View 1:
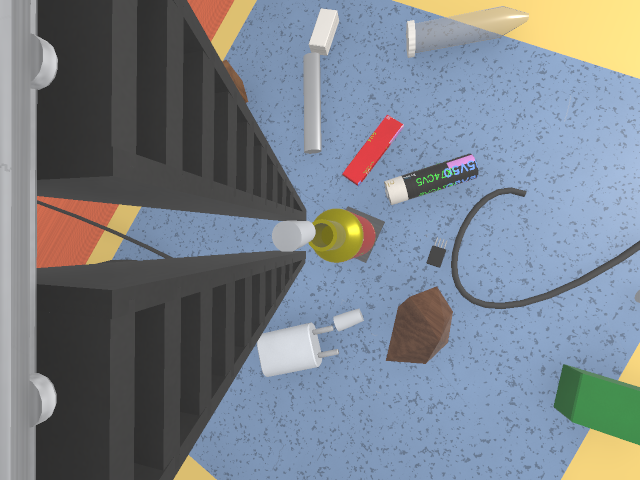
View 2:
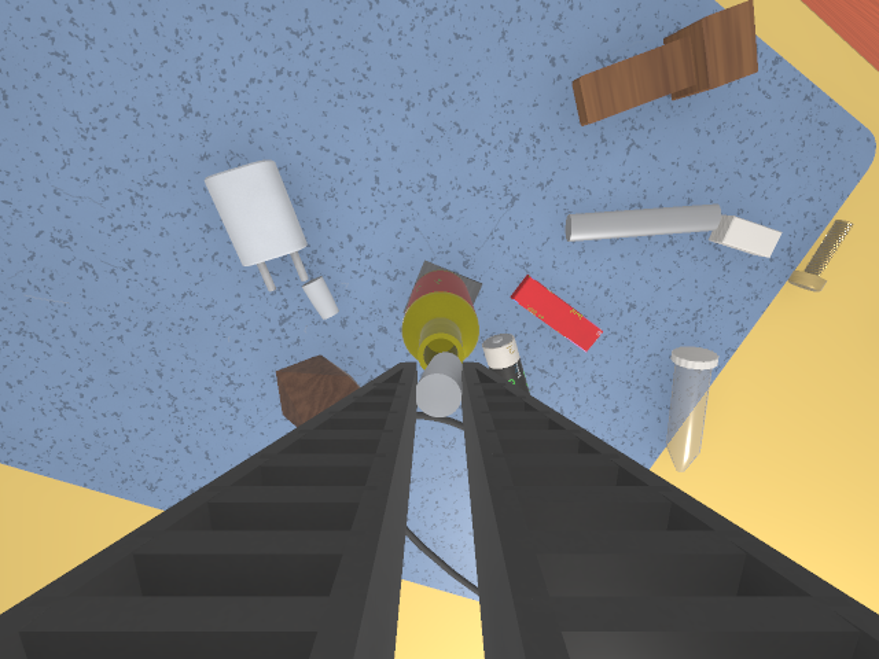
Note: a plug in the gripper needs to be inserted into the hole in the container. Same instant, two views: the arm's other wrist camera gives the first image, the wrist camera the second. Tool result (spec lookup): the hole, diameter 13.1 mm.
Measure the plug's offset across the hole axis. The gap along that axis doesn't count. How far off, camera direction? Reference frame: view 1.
3 mm too far from the camera.
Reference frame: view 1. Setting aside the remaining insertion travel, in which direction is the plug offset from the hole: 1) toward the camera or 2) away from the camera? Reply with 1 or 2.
2
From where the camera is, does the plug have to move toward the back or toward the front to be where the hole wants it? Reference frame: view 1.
front
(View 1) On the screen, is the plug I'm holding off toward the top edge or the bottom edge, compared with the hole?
top
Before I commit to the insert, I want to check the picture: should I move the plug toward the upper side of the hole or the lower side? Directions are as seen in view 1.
Move it toward the lower side in the picture.
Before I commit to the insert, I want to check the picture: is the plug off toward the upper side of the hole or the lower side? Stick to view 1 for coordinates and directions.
It's off toward the upper side in the picture.
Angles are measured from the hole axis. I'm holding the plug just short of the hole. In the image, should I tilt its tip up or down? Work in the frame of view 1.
Down
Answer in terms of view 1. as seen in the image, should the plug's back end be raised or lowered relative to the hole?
it should be raised.
